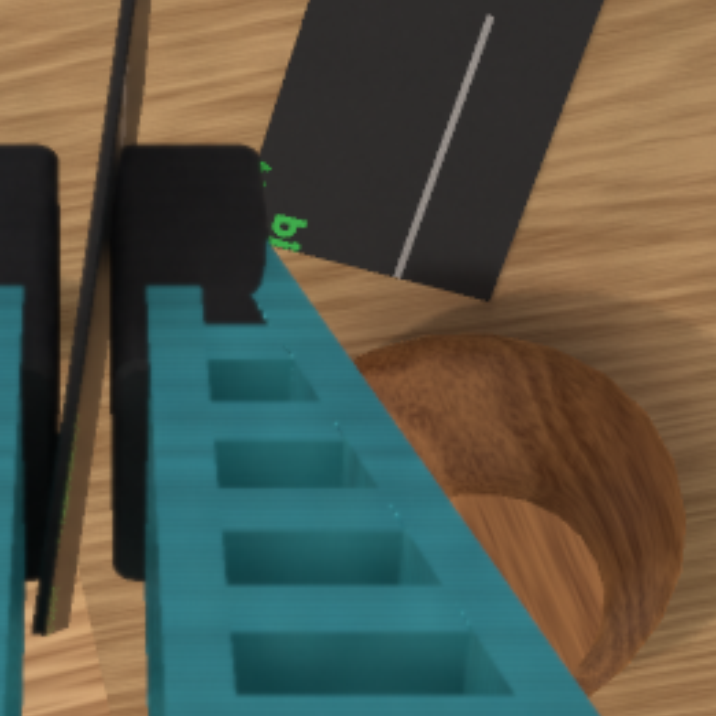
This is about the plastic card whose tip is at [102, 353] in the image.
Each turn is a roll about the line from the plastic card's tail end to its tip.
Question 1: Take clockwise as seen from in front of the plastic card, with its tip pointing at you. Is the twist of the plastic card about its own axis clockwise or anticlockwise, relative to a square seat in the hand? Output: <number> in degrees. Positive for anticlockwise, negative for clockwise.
8
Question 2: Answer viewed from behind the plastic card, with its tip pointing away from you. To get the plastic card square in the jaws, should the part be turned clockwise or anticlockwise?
anticlockwise
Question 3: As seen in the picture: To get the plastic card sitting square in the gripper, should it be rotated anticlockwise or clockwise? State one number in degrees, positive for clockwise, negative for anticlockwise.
-8
